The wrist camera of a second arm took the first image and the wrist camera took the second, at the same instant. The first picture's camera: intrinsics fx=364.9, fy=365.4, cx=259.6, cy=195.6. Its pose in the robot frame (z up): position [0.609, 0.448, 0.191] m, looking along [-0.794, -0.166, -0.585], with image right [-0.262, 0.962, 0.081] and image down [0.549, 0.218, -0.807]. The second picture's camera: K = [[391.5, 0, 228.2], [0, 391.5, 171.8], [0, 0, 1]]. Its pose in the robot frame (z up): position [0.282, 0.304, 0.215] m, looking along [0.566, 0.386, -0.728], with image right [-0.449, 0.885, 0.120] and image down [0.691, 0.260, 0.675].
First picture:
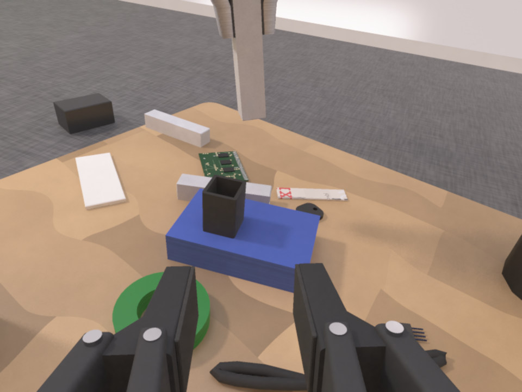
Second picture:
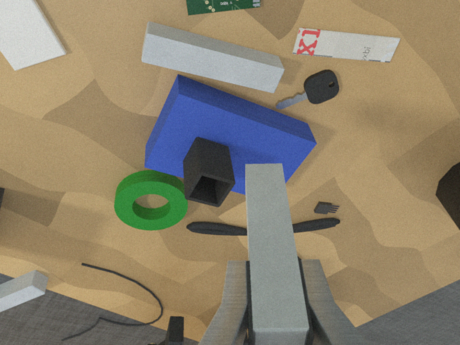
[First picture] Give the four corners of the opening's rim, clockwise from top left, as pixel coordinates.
(216, 176), (242, 182), (233, 197), (206, 191)
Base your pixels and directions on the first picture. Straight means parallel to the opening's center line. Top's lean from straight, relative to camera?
2.2° away from the camera.
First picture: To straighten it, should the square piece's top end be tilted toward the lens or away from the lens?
Toward the lens, 2.2 degrees.
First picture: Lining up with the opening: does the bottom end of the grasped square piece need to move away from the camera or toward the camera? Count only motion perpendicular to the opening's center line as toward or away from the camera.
toward
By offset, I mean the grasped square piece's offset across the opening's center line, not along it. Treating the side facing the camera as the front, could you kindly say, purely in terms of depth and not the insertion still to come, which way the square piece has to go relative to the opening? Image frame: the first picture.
Toward the front
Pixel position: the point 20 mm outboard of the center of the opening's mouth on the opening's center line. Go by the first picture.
(225, 160)
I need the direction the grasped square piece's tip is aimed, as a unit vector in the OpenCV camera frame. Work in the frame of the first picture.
[0.05, 0.83, 0.56]
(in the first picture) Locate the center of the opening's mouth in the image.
(224, 186)
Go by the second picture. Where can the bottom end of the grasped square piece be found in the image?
(263, 176)
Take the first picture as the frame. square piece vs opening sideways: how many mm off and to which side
15.6 mm, right
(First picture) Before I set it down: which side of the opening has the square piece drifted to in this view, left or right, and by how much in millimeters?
Right, 15.6 millimeters
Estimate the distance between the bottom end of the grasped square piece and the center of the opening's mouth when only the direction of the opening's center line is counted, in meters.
0.0322 m
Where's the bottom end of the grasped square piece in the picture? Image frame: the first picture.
(251, 115)
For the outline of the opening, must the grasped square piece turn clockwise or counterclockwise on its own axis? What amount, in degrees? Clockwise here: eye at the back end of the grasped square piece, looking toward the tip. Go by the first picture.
clockwise, 28.3°
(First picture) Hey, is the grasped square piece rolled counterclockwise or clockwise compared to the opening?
counterclockwise
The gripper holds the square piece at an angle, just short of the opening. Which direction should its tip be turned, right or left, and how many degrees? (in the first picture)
Left, 7.6 degrees
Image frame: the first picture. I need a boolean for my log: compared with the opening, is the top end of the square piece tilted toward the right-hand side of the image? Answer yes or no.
no
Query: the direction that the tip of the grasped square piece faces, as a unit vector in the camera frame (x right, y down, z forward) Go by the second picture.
[0.00, -0.63, 0.77]
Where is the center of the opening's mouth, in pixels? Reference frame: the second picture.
(209, 190)
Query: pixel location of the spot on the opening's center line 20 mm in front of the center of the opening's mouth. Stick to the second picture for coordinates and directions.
(213, 216)
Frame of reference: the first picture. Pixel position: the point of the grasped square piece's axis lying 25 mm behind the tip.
(249, 79)
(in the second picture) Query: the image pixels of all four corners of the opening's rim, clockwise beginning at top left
(201, 175), (231, 183), (217, 204), (188, 197)
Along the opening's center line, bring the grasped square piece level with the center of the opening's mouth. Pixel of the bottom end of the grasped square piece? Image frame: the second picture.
(251, 134)
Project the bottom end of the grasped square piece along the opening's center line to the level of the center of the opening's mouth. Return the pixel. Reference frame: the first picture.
(248, 155)
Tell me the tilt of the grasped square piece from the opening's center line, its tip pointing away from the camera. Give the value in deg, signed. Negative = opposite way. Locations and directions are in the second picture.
+4.5
